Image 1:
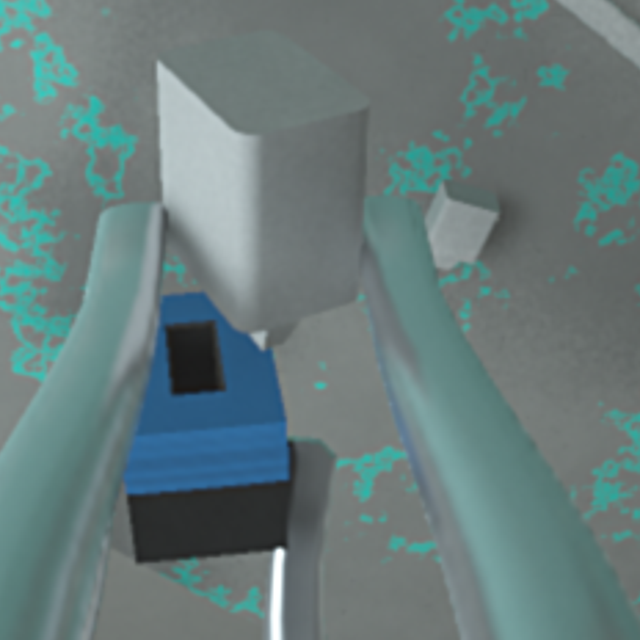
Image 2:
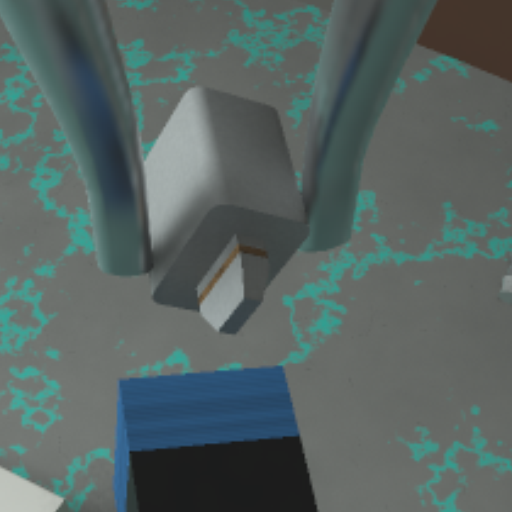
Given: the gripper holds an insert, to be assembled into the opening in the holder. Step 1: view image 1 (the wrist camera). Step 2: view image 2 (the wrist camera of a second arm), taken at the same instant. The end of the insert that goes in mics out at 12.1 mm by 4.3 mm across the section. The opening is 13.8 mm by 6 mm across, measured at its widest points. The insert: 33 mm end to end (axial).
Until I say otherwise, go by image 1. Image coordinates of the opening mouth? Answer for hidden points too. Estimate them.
(194, 356)

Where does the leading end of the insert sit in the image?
(258, 328)

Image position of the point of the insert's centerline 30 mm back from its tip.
(259, 102)

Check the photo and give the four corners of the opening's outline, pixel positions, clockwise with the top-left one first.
(168, 326), (212, 322), (222, 388), (174, 393)

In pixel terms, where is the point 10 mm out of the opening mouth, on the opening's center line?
(189, 295)

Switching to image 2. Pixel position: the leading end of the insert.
(239, 316)

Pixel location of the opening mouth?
(191, 431)

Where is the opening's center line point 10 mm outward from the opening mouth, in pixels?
(180, 369)

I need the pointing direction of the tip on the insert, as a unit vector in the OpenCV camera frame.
[0.12, 0.89, -0.44]

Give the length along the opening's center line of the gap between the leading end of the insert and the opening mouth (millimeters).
11.3 mm

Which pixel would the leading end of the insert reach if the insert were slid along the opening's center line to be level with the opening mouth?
(255, 387)

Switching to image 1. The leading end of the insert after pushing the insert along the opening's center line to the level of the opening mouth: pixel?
(260, 399)

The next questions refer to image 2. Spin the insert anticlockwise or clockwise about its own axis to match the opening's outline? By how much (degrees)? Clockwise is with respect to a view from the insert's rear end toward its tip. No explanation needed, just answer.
clockwise, 20 deg

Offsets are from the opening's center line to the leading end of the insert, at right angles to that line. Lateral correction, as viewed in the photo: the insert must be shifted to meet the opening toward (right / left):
Left

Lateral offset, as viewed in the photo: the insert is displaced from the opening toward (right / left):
Right

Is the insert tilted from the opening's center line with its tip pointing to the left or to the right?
left

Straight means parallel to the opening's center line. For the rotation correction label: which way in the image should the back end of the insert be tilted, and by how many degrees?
Left, 2°

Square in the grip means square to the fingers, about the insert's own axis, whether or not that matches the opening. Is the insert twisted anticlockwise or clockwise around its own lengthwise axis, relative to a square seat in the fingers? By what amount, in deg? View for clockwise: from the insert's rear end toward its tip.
anticlockwise, 27 deg

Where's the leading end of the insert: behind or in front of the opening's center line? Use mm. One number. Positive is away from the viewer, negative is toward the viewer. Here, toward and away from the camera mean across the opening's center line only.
-7.8

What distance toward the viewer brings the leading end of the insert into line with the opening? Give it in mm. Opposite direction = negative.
-7.8
